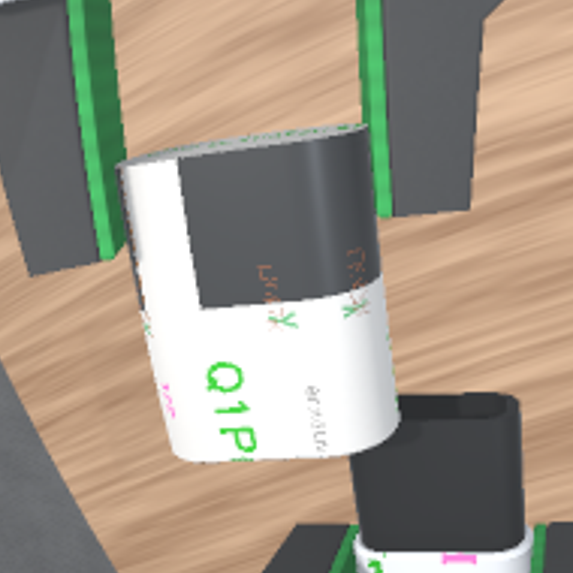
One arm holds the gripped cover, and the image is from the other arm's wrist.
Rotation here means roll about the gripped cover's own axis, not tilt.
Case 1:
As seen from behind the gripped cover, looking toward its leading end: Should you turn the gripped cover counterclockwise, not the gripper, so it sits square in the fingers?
Yes
